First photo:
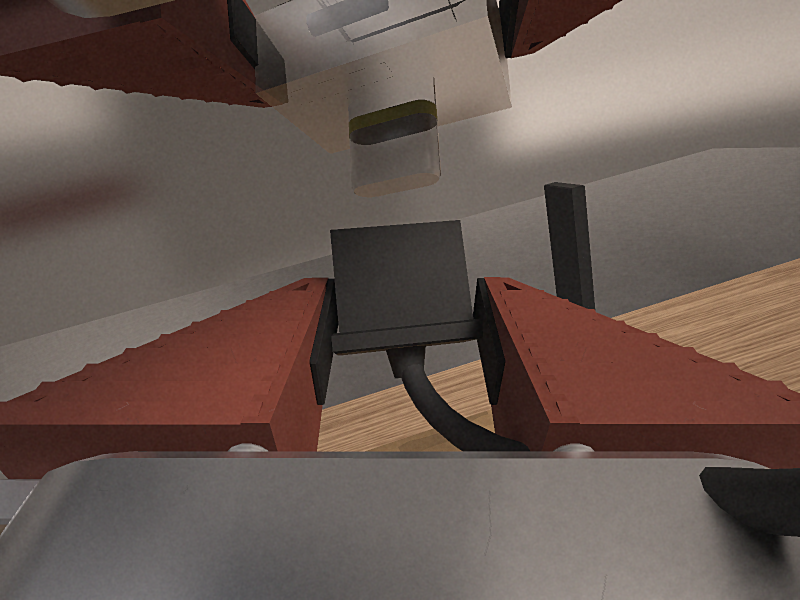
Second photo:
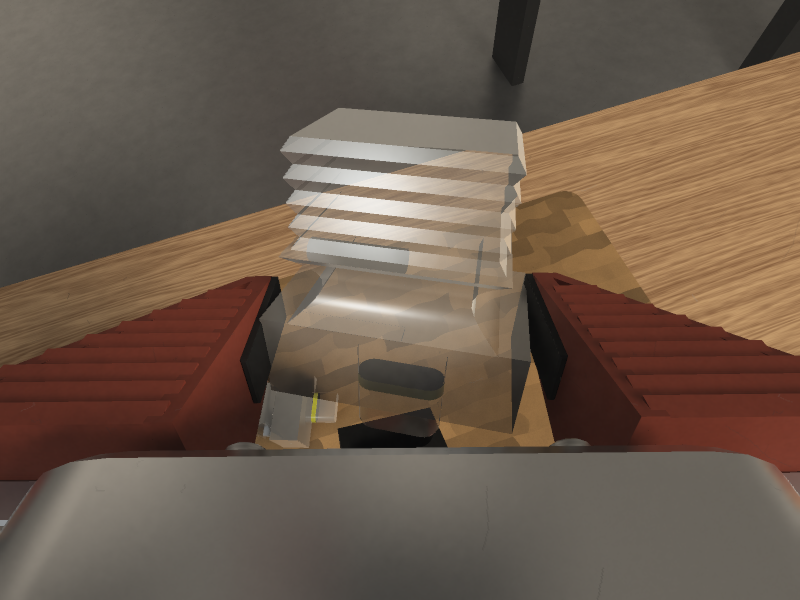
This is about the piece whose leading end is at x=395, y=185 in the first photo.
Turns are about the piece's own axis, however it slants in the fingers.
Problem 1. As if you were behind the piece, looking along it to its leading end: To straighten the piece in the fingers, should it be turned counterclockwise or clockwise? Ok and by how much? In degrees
Counterclockwise, 12°
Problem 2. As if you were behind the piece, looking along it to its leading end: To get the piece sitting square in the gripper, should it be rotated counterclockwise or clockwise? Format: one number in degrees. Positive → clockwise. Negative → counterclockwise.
-12
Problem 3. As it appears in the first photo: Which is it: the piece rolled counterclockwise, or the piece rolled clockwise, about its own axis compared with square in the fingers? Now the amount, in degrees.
Counterclockwise, 12°
